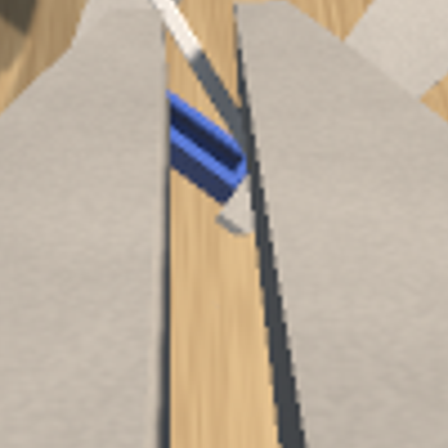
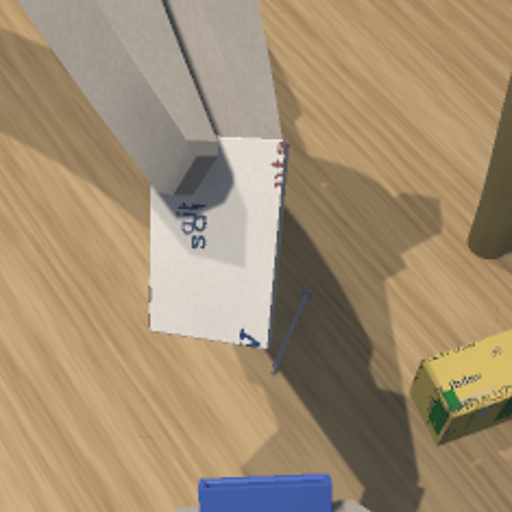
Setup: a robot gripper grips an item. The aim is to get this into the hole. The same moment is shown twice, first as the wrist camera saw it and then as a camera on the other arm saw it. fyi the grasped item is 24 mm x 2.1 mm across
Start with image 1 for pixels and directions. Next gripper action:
Swing the item's back end 8° right, pivoting on its leading end. Twist it 23° counterclockwise, as seen from its back end. Move the item 8.6 mm left and 4.1 mm up in the image. Then slide it straight in.

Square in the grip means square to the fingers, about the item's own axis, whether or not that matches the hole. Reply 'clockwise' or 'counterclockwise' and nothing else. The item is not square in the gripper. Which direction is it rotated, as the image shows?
counterclockwise

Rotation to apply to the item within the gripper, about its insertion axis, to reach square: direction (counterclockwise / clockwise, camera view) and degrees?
clockwise, 27°
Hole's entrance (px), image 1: [174, 118]
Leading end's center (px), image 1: [231, 111]
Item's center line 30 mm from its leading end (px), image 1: [196, 58]
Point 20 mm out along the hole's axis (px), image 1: [169, 95]
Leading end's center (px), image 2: [208, 339]
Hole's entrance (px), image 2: [264, 481]
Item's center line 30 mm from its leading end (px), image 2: [218, 151]
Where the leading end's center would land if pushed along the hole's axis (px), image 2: [220, 487]
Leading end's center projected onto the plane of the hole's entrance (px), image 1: [229, 144]

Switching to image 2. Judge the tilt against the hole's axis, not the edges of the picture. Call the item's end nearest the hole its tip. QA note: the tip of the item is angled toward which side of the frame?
Left

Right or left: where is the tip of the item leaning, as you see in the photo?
left

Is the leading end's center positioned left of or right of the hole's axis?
Left

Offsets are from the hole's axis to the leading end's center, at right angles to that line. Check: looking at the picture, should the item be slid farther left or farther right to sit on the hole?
Farther right
